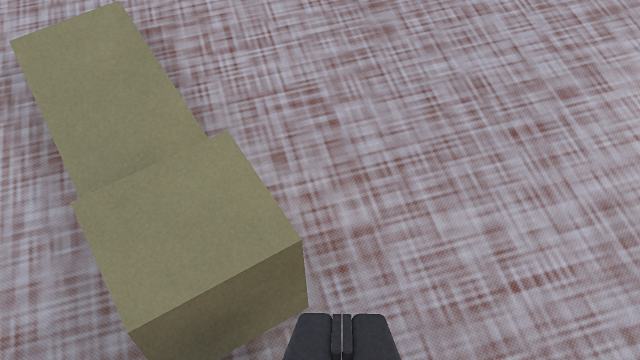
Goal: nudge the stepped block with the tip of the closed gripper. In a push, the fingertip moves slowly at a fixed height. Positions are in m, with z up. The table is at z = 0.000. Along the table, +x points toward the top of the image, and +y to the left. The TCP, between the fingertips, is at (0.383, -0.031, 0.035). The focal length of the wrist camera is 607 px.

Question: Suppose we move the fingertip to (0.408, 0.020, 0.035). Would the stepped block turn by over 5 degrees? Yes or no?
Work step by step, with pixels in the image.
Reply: The push goes from (341, 358) to (160, 272).
In the image, it goes mostly left.
The center of mass is at (158, 189). Projected to the push's height, it's at (143, 154).
The push's line passes below the center of mass.
Pushing left, below the center of mass, turns it clockwise.
Answer: Yes
